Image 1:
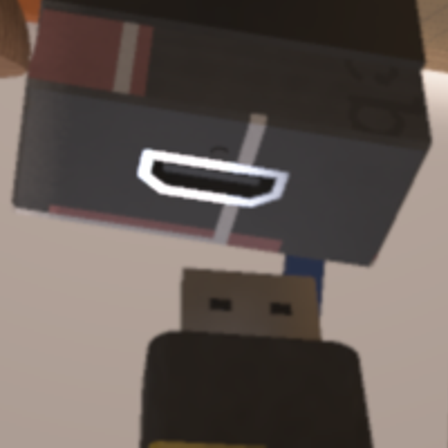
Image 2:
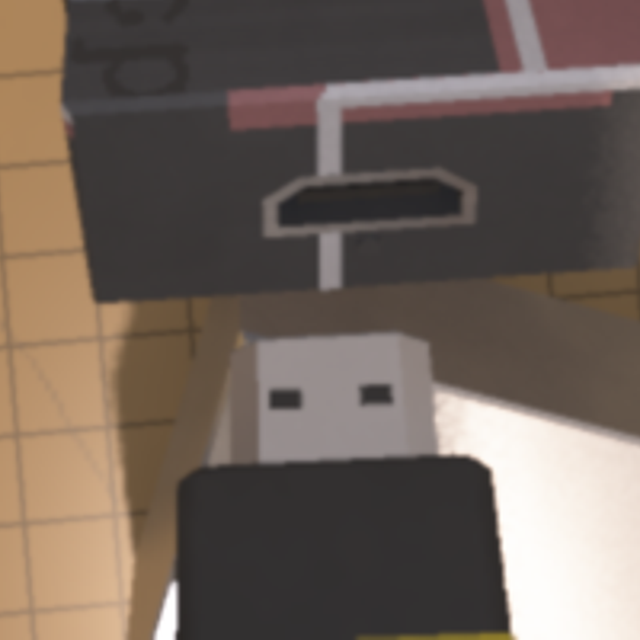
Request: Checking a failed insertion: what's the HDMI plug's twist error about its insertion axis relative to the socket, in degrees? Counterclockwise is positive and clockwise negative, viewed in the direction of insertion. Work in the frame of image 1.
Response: 3°

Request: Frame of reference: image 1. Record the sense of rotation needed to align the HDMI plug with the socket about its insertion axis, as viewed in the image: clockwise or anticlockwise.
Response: clockwise

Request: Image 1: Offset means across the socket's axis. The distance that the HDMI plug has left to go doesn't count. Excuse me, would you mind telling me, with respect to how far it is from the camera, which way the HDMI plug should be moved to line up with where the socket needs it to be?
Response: Nearer the camera

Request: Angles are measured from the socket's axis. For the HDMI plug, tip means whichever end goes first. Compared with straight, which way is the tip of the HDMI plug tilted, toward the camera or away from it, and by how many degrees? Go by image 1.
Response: Away from the camera, 8°

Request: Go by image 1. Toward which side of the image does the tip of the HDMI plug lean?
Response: Left

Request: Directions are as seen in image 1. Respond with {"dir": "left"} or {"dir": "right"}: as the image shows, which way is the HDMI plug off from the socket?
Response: {"dir": "right"}
